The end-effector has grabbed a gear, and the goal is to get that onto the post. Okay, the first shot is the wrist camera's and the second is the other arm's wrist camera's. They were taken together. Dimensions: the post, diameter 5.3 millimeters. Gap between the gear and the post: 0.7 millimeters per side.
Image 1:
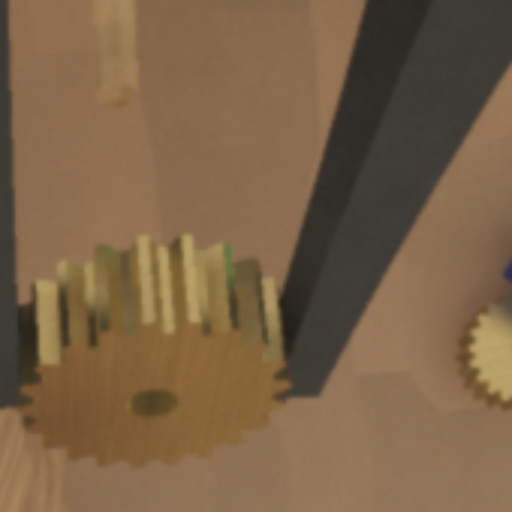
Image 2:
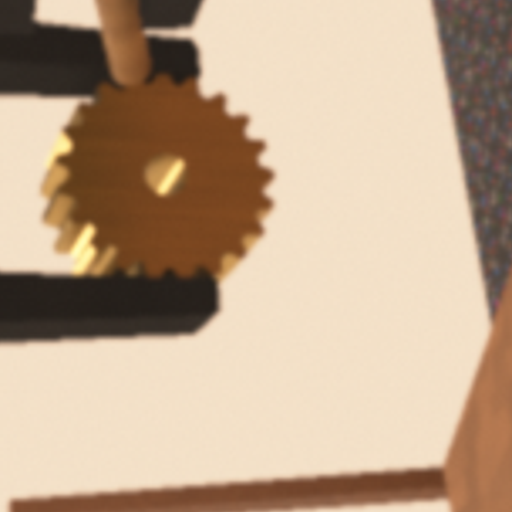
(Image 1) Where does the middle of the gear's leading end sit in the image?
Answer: (146,324)
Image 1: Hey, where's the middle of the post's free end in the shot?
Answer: (117,103)
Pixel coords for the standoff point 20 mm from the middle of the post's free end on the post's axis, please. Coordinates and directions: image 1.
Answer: (122,263)
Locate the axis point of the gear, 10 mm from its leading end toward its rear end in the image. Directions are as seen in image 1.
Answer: (151,390)
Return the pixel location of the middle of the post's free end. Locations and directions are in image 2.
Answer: (131,71)
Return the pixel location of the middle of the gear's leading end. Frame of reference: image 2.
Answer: (166,174)
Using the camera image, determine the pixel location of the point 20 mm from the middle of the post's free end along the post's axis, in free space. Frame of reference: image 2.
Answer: (145,136)
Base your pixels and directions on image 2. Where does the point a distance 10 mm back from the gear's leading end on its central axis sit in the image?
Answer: (148,200)
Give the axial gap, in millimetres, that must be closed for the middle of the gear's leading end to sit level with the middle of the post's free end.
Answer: 27.3 mm
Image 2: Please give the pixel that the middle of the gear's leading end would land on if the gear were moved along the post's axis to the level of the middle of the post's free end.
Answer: (150,90)
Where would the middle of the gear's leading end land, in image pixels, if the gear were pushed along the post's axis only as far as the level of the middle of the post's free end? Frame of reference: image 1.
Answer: (140,110)
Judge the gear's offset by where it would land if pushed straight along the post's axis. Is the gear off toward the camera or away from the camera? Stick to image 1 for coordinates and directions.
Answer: away from the camera
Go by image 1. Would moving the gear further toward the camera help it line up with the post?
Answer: Yes
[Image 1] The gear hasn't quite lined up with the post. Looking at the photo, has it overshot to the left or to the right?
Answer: It has overshot to the right.
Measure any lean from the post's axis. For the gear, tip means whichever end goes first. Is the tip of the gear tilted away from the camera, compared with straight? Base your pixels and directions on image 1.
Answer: Yes
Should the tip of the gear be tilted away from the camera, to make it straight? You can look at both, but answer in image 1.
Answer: No
